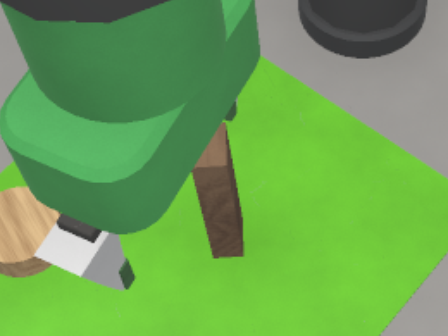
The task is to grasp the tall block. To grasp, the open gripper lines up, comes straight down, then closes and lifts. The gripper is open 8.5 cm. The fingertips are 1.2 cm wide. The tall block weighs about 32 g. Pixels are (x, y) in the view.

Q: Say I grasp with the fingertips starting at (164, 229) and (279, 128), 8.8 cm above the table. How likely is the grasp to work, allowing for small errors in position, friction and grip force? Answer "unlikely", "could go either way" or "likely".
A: could go either way
